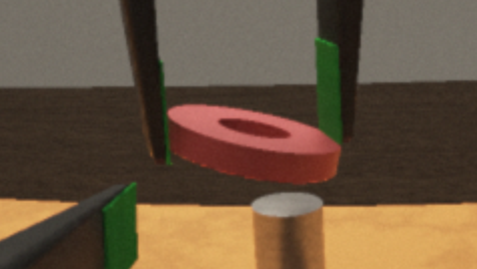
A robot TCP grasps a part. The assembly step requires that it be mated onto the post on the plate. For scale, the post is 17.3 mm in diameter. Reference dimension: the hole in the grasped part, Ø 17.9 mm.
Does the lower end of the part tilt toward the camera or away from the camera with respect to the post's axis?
toward

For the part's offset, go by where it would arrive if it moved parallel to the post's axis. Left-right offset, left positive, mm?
8.3 mm

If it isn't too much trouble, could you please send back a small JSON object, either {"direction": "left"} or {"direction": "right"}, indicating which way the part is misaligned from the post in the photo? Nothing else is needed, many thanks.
{"direction": "left"}

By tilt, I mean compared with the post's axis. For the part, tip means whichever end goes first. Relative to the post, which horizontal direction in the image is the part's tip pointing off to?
Left
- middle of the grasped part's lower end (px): [249, 155]
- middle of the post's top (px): [287, 204]
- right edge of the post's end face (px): [322, 201]
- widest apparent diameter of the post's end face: 71 px
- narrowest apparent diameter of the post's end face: 24 px
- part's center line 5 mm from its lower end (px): [253, 135]
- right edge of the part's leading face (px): [334, 171]
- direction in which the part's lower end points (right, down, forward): [-0.20, 0.98, 0.04]
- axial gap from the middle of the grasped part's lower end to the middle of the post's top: 12.6 mm
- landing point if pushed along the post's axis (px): [252, 205]
